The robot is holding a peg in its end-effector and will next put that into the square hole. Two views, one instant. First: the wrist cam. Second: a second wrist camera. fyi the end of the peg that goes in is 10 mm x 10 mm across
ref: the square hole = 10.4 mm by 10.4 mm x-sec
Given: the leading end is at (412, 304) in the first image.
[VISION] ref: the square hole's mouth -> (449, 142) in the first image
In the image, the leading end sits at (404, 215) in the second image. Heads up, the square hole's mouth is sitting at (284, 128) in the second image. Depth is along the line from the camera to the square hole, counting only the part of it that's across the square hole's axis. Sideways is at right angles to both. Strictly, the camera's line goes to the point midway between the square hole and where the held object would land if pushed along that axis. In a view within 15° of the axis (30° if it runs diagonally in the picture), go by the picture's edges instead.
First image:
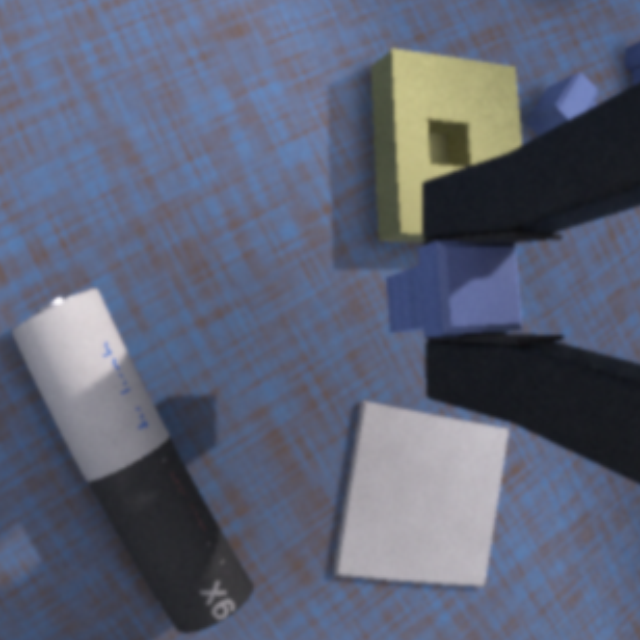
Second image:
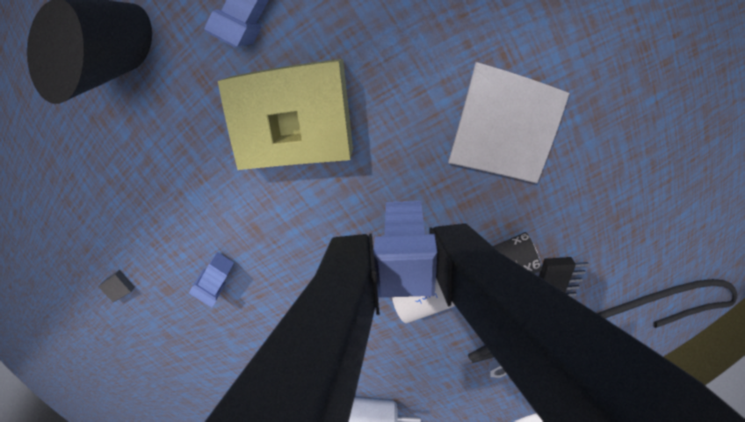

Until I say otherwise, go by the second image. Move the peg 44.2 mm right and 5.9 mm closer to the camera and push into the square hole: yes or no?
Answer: No. That move goes the wrong way. Swing the peg's tail end 3° closer to the camera, pivoting on its leading end. Move the peg 44.2 mm left and 5.9 mm closer to the camera. Then slide it straight in.

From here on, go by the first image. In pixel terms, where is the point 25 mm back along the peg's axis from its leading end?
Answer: (479, 286)

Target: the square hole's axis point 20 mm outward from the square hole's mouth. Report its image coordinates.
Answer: (497, 118)

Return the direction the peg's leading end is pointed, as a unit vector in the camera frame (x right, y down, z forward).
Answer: [-0.49, 0.13, 0.86]

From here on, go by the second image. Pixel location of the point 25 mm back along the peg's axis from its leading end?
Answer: (405, 275)

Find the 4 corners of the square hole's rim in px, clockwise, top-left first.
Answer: (267, 115), (296, 111), (301, 141), (272, 144)

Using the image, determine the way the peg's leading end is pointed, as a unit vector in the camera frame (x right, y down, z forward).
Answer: [0.06, -0.54, 0.84]

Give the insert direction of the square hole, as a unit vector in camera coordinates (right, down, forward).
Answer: [0.04, -0.50, 0.86]

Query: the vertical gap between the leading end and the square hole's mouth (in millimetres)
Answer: 22.3 mm

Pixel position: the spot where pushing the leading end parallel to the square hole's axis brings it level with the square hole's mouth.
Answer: (401, 182)

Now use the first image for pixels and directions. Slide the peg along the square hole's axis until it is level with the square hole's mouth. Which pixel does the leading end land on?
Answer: (363, 313)

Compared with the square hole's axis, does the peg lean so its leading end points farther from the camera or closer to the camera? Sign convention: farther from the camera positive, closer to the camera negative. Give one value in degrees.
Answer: +2

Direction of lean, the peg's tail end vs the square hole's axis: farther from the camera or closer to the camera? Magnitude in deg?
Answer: Closer, 2°
